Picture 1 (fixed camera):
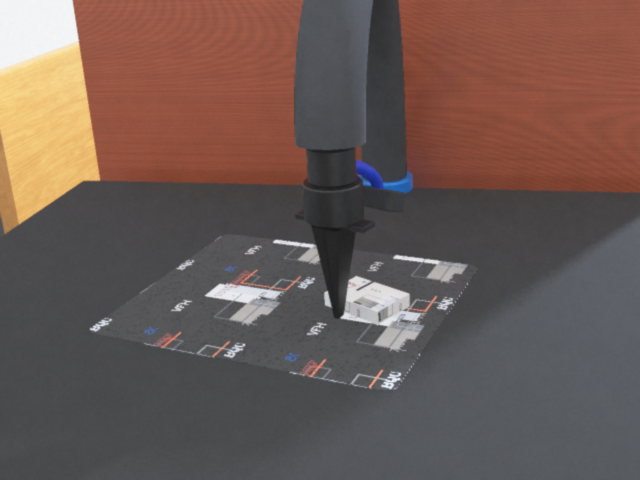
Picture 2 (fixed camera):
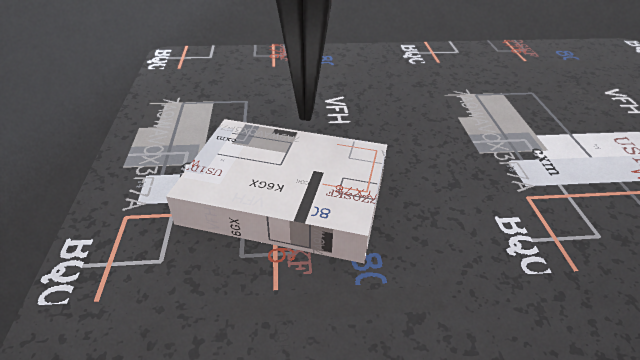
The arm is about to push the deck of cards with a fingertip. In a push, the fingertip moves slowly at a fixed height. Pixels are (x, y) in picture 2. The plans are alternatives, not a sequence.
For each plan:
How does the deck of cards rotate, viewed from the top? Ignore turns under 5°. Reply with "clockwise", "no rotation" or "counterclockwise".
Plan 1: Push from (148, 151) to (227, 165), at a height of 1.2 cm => no rotation
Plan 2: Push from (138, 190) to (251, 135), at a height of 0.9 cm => clockwise
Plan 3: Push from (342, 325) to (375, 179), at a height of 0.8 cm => counterclockwise
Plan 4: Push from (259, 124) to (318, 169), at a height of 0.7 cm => clockwise
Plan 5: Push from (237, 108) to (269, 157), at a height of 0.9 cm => counterclockwise
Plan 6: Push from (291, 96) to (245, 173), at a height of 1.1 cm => counterclockwise
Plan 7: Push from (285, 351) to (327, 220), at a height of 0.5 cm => counterclockwise
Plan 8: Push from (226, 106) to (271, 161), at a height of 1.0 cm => counterclockwise
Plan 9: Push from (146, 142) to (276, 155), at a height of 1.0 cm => clockwise
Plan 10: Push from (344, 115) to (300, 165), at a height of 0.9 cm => no rotation
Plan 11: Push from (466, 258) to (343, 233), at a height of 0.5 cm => clockwise
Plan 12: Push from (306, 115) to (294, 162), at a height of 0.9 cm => no rotation
